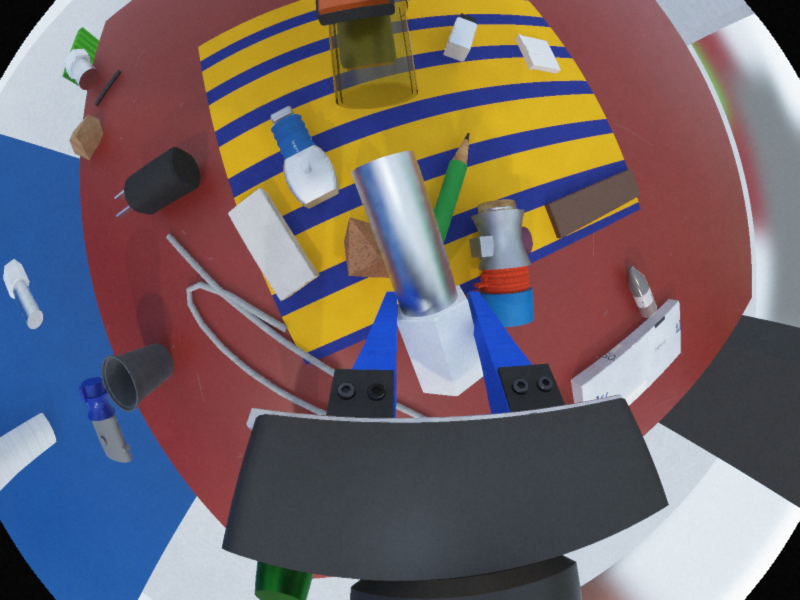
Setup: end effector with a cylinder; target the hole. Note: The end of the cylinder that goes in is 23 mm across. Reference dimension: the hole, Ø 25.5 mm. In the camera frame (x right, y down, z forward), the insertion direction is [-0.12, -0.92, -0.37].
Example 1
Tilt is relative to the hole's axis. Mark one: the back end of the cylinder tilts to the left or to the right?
right
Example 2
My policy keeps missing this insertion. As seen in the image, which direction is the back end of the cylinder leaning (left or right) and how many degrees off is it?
Right, 12 degrees
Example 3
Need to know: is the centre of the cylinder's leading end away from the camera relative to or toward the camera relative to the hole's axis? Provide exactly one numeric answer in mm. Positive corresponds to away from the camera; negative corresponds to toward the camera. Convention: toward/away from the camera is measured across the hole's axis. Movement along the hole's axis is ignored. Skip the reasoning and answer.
-0.3
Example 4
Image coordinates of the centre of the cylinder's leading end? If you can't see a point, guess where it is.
(382, 161)
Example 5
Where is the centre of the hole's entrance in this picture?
(376, 96)
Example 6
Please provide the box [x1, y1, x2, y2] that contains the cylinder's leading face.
[351, 150, 413, 172]
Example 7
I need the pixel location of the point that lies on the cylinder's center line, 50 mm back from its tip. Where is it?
(425, 288)
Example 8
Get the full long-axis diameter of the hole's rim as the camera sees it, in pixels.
73 px
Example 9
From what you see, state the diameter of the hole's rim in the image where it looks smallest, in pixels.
22 px
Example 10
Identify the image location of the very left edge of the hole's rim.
(341, 102)
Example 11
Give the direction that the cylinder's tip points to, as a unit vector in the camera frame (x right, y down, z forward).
[-0.32, -0.88, -0.36]
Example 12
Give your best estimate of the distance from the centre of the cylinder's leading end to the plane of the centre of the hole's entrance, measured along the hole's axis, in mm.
24.7 mm
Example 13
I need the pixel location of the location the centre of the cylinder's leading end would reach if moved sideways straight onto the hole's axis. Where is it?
(385, 161)
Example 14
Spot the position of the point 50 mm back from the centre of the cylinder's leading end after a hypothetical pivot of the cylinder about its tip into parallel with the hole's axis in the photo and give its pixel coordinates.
(399, 294)
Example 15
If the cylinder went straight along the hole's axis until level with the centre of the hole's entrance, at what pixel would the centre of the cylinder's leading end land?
(374, 97)
